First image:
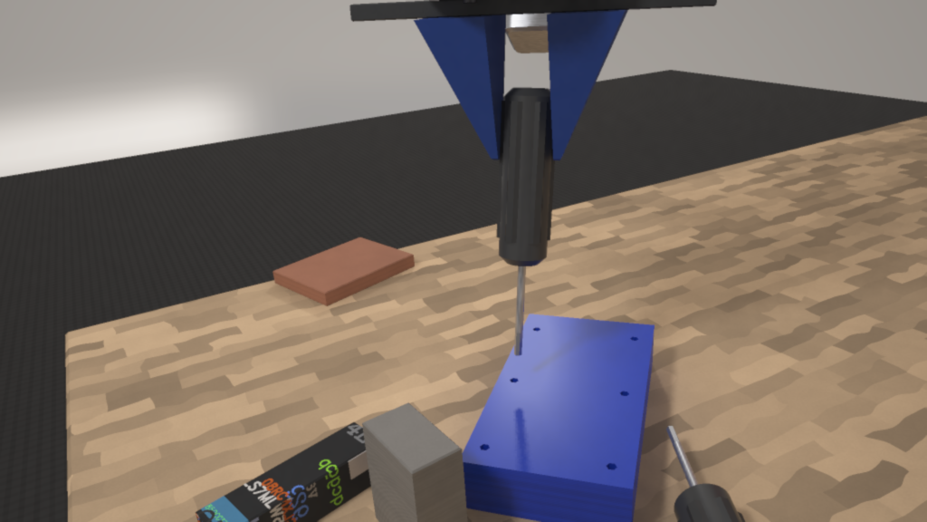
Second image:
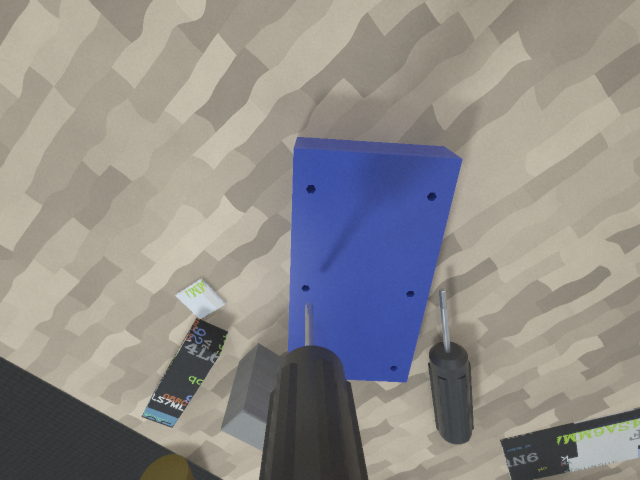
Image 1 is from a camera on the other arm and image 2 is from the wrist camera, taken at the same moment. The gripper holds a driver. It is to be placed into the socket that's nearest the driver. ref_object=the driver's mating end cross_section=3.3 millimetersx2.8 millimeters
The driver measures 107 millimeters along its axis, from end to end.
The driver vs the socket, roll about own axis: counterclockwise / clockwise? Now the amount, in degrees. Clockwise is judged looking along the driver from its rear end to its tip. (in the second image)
Can't tell exactly from this view: probably between 15 degrees clockwise and 23 degrees counterclockwise. A closer look or another angle would help.
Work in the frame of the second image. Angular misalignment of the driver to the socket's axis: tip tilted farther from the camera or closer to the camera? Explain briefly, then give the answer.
If it were straight, the driver would be seen about 38° from end-on
It's seen about 27° from end-on
Its rear end leans 38 - 27 = 11° closer to the camera, so its tip points farther from the camera
Final answer: farther
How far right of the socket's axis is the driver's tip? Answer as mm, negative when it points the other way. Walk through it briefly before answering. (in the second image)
Tip at [309, 305], socket at [305, 288]
Gap along the axis ≈ 12.4 mm
Pushed straight in, it lands at [310, 287]
Its miss has a component of 4.2 px right
Scale that way ≈ 2.31 px/mm
Offset = 4.2 / 2.31 = 1.8 mm
Final answer: +1.8
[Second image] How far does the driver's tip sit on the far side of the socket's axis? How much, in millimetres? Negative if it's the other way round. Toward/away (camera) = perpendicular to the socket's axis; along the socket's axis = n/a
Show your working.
The second image: tip at [309, 305], socket at [305, 288]
The first image: tip at [517, 354], socket at [514, 380]
Let g be the gap along the axis, d the offset away from the second image's camera, and s the offset to the right in the second image
s ≈ 1.8 mm
In the second image it looks 6.6 mm out along the axis: 0.57 g + 0.82 d - 0.01 s = 6.6
In the first image it looks 10.4 mm out along the axis: 0.84 g - 0.53 d - 0.14 s = 10.4
Solving: g = 12.4 mm, d = -0.5 mm
Final answer: -0.5
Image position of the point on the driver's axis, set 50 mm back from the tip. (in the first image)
[523, 236]
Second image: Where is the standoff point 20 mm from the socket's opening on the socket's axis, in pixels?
[303, 318]
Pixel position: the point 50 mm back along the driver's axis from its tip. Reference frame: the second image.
[311, 394]
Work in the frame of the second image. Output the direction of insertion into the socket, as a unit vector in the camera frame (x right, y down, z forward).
[0.00, -0.45, 0.89]
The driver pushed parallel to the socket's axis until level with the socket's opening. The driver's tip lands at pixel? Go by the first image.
[518, 380]
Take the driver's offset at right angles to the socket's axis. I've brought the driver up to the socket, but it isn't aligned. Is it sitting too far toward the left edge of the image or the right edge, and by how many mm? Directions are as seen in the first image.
The right edge, 1.9 mm
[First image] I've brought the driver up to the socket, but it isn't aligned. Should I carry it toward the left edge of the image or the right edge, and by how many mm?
The left edge, 1.9 mm
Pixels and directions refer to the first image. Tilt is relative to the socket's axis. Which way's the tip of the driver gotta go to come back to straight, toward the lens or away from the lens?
Away
